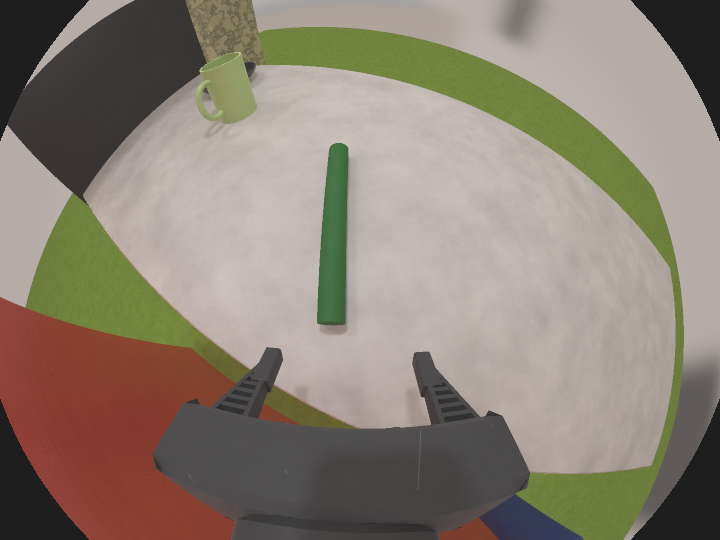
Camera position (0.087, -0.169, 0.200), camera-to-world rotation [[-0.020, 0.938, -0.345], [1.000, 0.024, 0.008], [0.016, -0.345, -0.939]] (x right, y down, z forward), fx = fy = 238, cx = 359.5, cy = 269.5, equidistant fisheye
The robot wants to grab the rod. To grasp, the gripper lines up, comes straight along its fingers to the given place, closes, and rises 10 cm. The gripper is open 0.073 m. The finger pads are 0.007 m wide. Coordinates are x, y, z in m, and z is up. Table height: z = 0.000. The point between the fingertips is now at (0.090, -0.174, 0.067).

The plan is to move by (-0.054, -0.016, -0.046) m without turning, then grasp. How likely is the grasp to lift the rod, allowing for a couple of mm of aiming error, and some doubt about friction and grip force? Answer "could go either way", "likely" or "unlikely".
could go either way
